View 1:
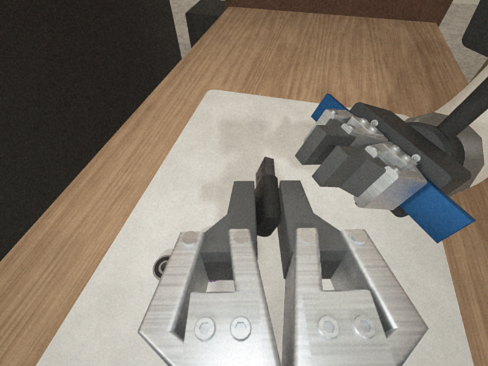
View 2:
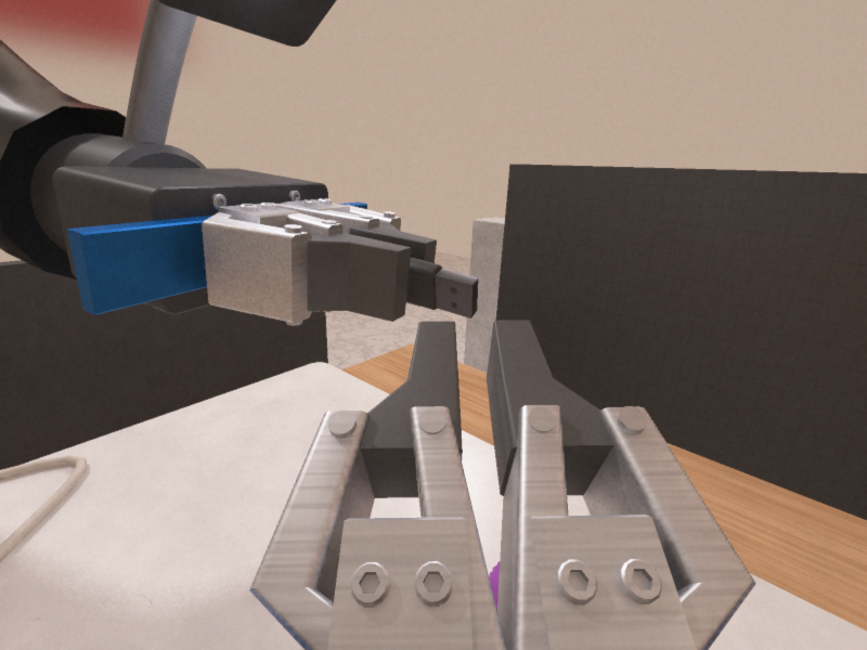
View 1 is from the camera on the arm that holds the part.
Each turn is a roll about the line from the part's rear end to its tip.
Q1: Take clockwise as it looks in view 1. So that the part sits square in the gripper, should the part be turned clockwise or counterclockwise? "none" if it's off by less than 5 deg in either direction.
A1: counterclockwise

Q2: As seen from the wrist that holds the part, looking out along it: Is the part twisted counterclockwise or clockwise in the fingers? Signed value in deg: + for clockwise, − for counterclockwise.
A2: 19
